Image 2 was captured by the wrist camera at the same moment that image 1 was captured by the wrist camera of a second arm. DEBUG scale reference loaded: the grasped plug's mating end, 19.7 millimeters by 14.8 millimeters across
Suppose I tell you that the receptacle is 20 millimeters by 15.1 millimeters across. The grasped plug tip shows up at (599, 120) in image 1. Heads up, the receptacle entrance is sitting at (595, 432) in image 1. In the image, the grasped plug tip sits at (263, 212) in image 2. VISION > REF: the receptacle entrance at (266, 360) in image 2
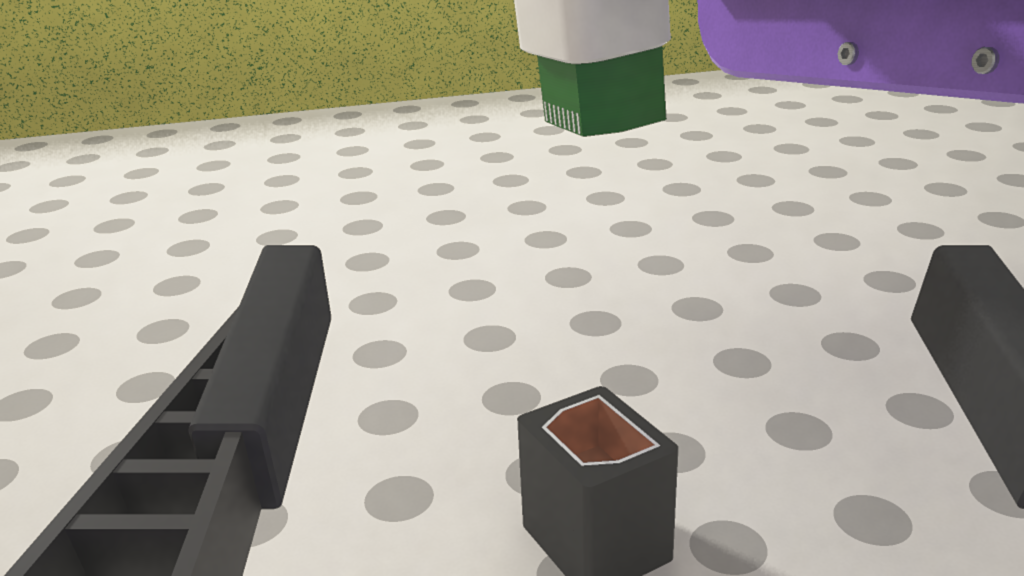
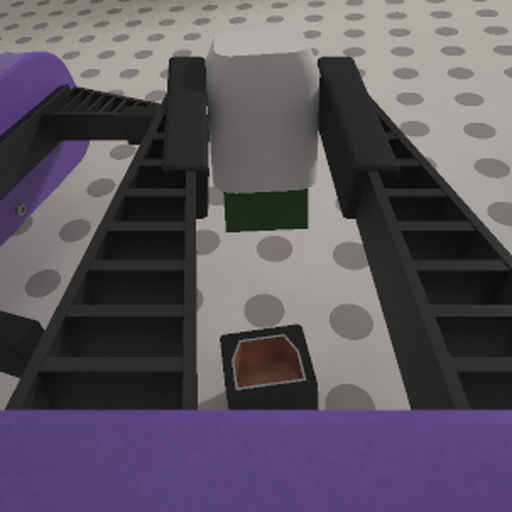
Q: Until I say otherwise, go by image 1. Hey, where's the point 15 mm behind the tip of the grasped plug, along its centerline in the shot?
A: (591, 33)
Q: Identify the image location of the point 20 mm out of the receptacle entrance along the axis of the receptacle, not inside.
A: (595, 348)
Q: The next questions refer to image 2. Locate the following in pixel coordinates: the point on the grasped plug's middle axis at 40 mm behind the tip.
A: (260, 67)
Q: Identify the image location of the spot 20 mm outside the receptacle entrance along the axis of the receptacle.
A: (261, 317)
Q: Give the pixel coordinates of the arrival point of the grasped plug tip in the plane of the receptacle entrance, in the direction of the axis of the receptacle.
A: (279, 369)
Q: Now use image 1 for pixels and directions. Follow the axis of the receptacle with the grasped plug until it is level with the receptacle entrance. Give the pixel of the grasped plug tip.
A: (600, 418)
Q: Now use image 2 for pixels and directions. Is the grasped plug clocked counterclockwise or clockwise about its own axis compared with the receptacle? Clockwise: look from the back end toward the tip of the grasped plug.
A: Clockwise
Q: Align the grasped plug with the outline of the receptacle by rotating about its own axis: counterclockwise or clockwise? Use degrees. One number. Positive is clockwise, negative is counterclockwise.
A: -4
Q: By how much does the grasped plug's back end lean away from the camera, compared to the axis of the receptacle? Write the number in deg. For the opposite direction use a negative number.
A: 4
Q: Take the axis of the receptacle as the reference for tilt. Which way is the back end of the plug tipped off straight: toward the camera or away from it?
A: The back end is tipped away from the camera.
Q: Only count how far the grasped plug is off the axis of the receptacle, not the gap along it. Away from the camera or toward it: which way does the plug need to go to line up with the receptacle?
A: away
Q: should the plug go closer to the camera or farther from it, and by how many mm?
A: farther from the camera, 3.2 mm
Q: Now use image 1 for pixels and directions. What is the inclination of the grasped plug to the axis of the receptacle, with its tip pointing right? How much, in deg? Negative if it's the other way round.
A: 5
